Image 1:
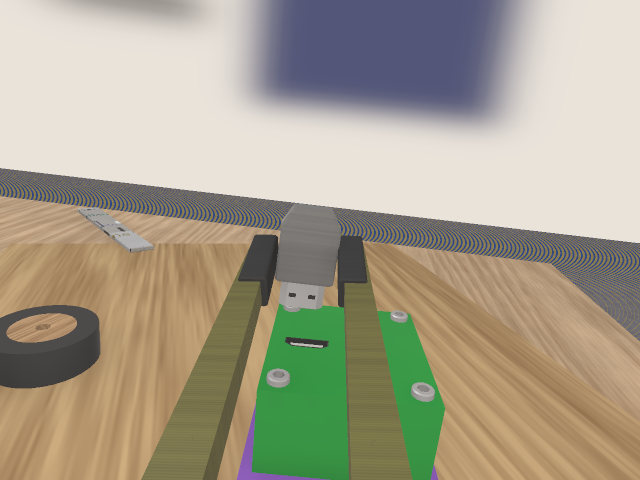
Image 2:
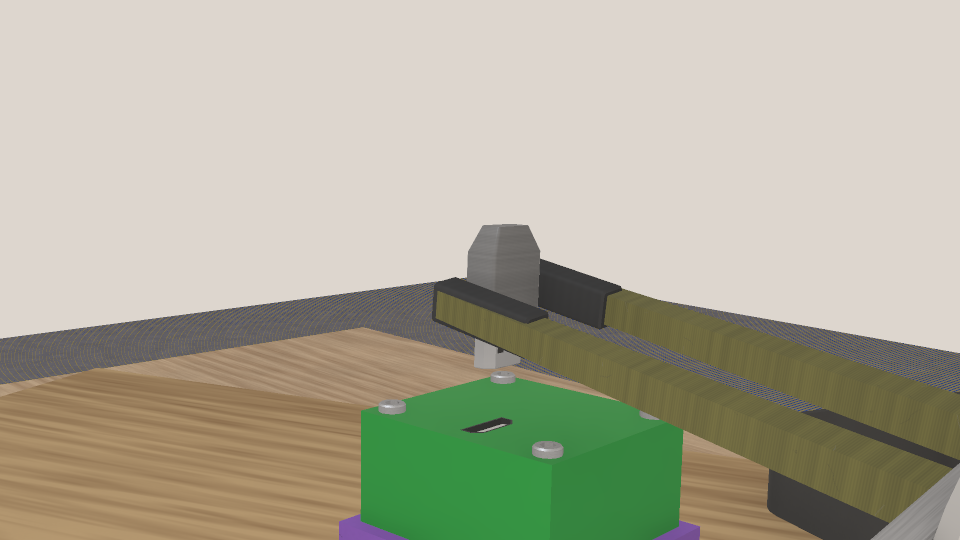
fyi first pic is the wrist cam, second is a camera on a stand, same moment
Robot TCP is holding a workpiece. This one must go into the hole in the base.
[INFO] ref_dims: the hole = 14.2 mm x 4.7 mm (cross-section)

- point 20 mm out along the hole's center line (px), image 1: x=312, y=289
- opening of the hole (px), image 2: x=490, y=425
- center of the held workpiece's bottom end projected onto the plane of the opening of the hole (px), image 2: x=498, y=433
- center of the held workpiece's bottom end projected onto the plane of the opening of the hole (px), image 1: x=296, y=350

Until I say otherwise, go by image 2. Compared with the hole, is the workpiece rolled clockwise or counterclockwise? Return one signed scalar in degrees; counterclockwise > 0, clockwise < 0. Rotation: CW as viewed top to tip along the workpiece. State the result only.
3.7
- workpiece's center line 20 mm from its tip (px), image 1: x=308, y=246
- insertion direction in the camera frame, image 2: [-0.02, 0.99, 0.15]
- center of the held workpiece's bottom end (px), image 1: x=300, y=305

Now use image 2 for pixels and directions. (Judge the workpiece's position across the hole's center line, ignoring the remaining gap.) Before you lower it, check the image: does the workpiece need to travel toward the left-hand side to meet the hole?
Yes

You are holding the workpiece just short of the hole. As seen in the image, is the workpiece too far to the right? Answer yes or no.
Yes

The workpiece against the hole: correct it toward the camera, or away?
away

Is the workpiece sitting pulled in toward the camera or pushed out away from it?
Pulled in toward the camera, 6.1 mm.
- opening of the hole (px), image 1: x=306, y=343
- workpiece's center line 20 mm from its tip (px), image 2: x=503, y=280

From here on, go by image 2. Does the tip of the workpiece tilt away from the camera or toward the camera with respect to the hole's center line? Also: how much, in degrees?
2.4 degrees toward
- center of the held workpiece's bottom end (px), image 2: x=500, y=365
